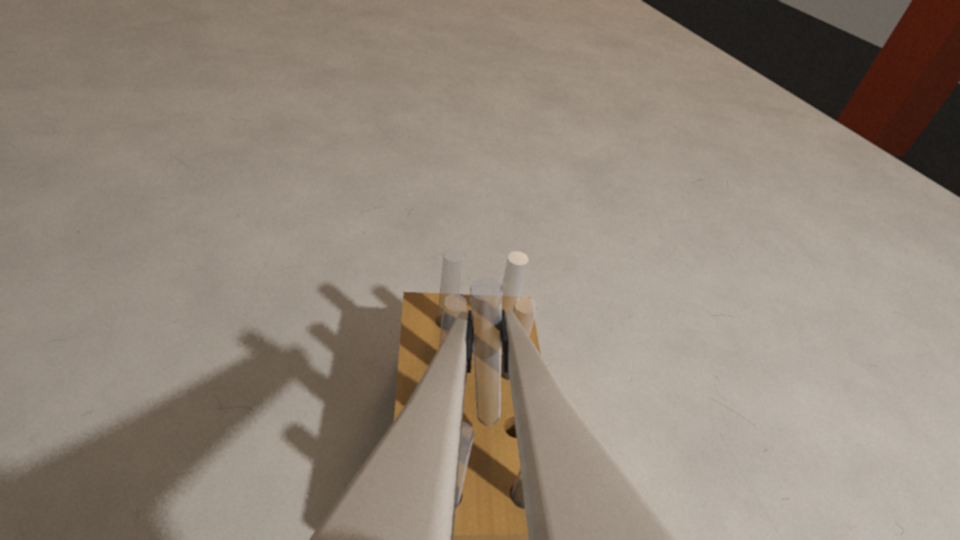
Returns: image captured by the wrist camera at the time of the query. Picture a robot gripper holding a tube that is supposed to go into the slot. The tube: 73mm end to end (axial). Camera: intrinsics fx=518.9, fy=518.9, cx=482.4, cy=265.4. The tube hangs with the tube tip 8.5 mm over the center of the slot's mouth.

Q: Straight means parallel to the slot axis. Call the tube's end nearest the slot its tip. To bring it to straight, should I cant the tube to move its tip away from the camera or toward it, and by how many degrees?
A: Tip toward the camera, 5°
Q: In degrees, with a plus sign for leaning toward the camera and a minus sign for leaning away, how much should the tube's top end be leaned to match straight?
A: -5°
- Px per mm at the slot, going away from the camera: 2.3
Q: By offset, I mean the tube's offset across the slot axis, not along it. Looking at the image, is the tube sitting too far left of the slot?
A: Yes
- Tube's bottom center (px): [488, 424]
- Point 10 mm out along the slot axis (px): [520, 412]
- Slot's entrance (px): [515, 426]
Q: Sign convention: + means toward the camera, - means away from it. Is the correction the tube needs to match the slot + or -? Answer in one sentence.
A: The correction is -.
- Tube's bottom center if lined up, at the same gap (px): [519, 414]
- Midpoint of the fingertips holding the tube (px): [486, 323]
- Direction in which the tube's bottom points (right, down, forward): [0.02, 0.71, 0.70]
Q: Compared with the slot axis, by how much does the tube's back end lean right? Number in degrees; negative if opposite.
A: -7
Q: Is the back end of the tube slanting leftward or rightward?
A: It slants leftward.
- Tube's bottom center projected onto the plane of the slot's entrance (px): [485, 436]
